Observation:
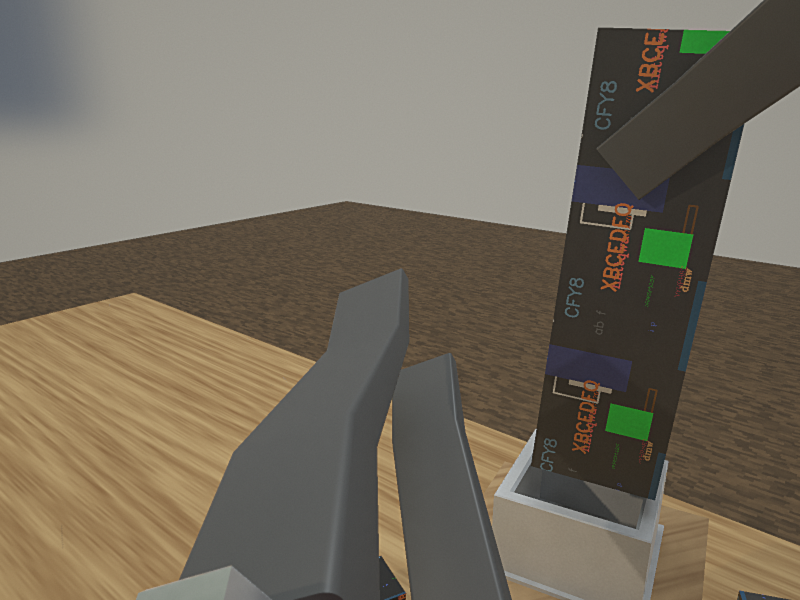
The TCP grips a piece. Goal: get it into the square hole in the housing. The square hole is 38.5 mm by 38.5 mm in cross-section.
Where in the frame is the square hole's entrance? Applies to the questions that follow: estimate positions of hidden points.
[585, 476]
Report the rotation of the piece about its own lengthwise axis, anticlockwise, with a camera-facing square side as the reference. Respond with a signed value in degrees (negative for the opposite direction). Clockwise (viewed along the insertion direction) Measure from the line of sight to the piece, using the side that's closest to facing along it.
-1
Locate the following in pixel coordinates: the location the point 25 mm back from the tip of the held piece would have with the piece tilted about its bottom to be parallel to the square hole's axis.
[605, 386]
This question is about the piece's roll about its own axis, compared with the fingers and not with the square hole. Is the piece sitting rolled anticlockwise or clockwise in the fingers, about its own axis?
anticlockwise
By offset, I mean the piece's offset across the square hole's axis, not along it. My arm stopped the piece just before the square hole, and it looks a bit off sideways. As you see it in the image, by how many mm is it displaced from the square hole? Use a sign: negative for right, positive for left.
-3 mm
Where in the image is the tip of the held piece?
[597, 452]
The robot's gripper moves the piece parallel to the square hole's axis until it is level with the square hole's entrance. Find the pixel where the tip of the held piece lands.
[595, 472]
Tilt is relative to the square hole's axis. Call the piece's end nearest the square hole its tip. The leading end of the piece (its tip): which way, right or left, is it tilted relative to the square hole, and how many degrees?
Left, 3°
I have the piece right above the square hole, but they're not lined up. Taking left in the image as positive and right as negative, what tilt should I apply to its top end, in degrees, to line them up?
3°
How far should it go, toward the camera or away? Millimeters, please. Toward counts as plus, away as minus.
+4 mm
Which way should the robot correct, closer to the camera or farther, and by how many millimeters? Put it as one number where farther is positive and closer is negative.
-4 mm
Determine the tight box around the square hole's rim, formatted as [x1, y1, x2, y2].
[513, 436, 652, 527]
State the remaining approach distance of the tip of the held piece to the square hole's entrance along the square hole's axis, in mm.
8 mm
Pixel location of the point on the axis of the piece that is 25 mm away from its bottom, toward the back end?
[609, 387]
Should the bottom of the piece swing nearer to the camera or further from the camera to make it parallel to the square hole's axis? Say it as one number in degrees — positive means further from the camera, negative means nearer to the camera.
0
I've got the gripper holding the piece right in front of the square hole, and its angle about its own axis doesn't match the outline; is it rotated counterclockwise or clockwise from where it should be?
It's rotated 5° counterclockwise from where it should be.
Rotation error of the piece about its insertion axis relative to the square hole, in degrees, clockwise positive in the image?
-5
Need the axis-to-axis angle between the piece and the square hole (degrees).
3
